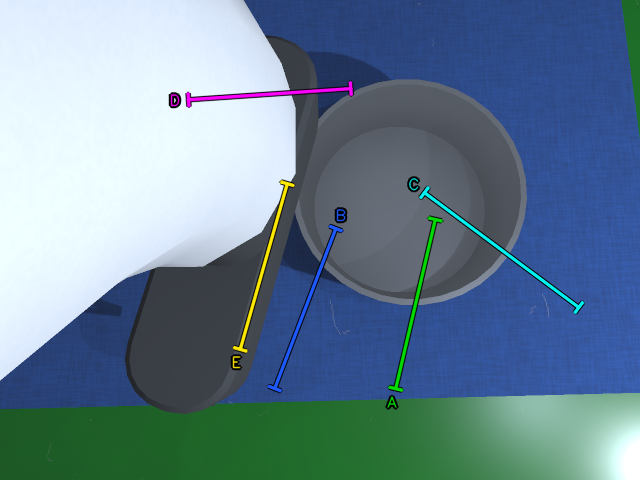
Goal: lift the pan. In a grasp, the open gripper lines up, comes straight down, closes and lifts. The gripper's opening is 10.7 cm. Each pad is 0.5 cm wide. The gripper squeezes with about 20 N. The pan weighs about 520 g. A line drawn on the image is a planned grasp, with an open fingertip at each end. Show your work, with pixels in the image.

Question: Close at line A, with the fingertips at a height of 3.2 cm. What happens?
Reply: Open fingertips: (395, 388) and (435, 219)
Way in: clear.
The fingers overlap it by 2.1 cm from their tips.
Width at the pads: 0.8 cm
Once gripped, the pads press on it about 20° from head-on.
Weight: about 520 g
Center of mass: (388, 198), 7.0 cm horizontally from the middle of where it's gripped
That's more twist than the pads can resist.
Answer: It swings in the fingers, since they grip too far from its center of mass.
